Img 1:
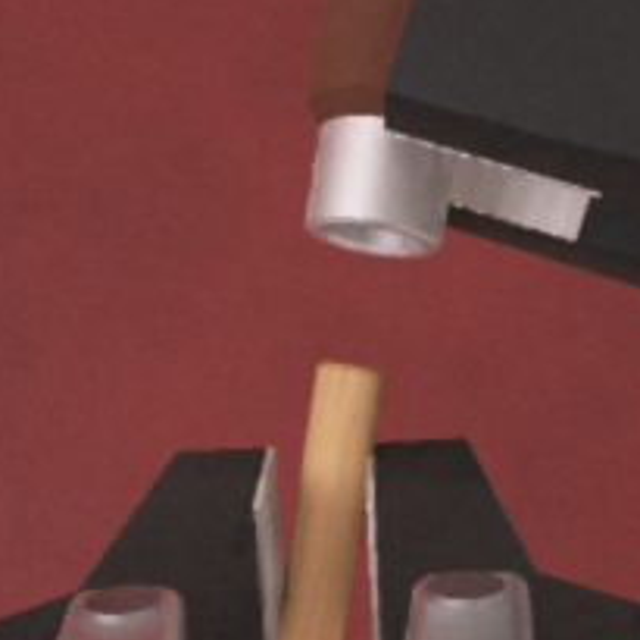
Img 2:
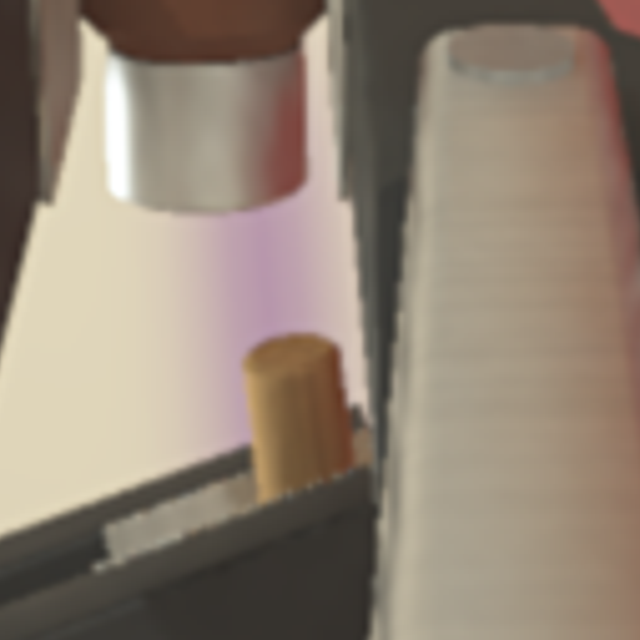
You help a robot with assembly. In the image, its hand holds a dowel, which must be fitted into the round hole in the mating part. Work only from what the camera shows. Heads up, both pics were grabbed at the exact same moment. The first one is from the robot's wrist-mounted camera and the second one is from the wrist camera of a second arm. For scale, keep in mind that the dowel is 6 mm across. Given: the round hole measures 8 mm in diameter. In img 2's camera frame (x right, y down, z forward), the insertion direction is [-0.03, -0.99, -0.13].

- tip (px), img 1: [352, 366]
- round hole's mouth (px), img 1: [372, 240]
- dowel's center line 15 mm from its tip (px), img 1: [325, 534]
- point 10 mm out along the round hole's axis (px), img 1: [353, 356]
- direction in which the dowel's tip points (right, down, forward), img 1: [0.16, -0.99, -0.06]
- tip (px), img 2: [290, 349]
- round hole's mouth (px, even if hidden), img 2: [209, 185]
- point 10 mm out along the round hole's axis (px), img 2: [214, 347]
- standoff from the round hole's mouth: 10.3 mm
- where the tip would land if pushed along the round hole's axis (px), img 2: [286, 182]
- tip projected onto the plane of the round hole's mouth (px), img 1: [370, 252]
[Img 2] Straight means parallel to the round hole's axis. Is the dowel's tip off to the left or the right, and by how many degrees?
The left, 5.8°
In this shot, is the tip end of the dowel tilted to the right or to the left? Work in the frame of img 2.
It's tilted to the left.
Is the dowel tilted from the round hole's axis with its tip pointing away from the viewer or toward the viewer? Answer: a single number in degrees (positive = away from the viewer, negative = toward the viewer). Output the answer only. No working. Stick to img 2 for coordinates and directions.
-0.1
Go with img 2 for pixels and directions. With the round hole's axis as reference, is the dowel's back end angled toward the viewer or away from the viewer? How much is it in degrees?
away, 0.1°
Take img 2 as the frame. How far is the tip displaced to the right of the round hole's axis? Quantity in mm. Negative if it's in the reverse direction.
4.5
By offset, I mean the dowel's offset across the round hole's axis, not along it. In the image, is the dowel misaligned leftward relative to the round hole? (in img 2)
No
